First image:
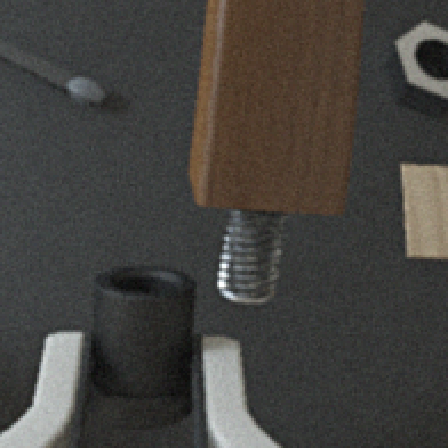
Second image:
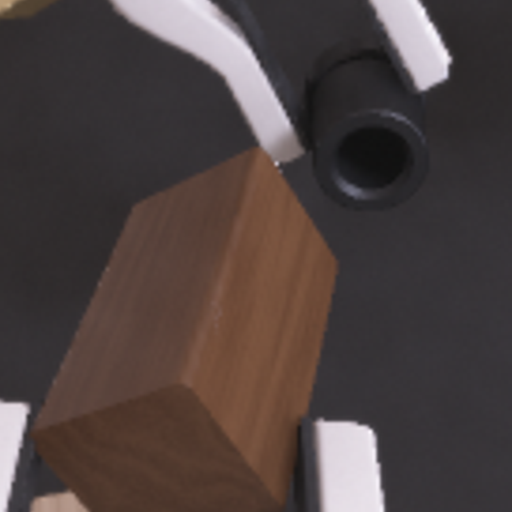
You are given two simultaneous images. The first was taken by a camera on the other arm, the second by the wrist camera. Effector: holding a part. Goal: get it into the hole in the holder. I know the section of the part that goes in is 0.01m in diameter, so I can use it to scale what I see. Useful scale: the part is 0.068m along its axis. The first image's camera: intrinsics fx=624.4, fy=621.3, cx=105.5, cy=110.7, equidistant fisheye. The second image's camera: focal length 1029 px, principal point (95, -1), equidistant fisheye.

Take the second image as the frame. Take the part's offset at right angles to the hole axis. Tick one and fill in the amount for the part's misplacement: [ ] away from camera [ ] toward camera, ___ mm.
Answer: Away from camera, 2.1 mm
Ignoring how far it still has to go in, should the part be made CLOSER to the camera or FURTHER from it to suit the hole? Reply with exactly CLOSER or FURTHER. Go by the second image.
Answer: CLOSER
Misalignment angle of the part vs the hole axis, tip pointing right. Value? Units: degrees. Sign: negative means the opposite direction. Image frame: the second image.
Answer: +5.6
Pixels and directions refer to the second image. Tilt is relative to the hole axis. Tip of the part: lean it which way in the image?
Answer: Left
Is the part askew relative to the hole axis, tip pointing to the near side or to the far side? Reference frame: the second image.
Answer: far side
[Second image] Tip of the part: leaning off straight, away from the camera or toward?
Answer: Away
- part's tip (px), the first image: (246, 292)
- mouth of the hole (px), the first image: (145, 280)
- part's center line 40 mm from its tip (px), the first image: (275, 60)
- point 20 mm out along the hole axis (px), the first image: (148, 174)
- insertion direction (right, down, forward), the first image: [-0.02, 1.00, 0.06]
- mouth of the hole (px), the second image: (371, 163)
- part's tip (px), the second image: (253, 178)
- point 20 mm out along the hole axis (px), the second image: (378, 234)
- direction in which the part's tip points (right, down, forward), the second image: [0.28, -0.32, 0.90]
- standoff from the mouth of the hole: 0.6 mm
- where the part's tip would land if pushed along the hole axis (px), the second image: (253, 176)
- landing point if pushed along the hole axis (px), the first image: (246, 295)
